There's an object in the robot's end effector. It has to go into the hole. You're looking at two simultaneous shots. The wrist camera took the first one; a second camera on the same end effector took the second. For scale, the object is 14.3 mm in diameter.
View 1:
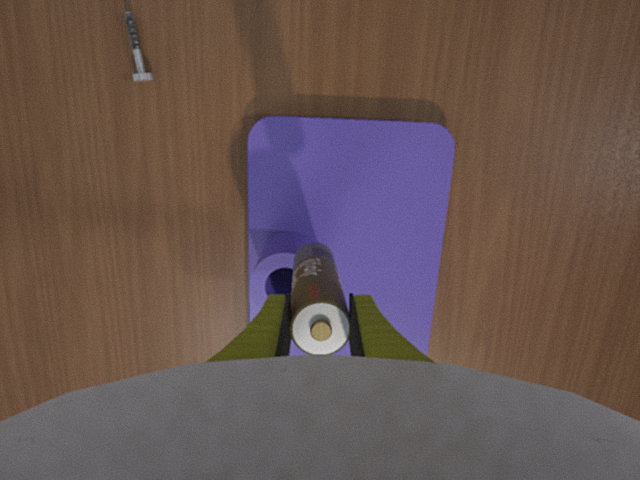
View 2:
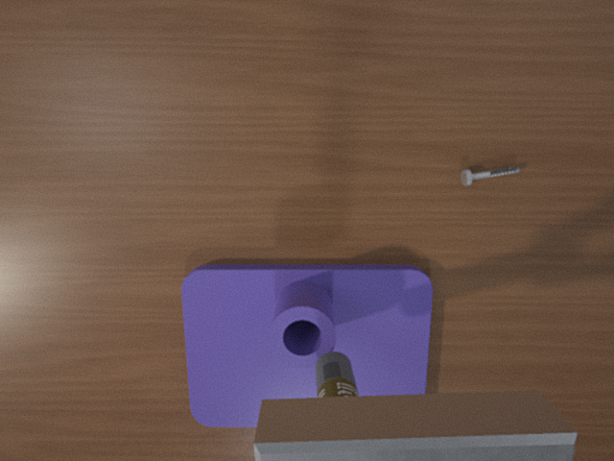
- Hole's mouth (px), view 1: (285, 287)
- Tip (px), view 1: (314, 261)
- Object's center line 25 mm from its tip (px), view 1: (316, 288)
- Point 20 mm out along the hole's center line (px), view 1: (280, 312)
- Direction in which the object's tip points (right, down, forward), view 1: [-0.05, -0.26, 0.97]
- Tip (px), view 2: (333, 367)
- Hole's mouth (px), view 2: (302, 338)
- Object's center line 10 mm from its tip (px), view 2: (335, 383)
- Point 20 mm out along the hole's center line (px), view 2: (301, 366)
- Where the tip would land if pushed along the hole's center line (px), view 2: (332, 361)
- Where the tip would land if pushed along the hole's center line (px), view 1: (314, 257)
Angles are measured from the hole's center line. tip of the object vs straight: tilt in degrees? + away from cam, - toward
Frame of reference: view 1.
+2°
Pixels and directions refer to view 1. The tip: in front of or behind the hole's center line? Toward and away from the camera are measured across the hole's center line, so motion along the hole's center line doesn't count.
In front
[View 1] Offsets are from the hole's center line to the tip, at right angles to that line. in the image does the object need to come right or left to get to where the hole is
left
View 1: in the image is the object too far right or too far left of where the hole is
too far right
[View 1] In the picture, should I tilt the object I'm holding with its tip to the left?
No
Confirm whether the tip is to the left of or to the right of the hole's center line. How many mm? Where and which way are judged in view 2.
11.5 mm right
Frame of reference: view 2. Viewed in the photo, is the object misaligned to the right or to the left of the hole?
Right
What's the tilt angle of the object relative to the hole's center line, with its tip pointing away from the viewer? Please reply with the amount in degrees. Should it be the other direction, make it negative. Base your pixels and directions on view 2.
-3
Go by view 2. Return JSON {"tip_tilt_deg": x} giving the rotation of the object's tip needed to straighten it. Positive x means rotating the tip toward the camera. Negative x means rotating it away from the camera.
{"tip_tilt_deg": -3}
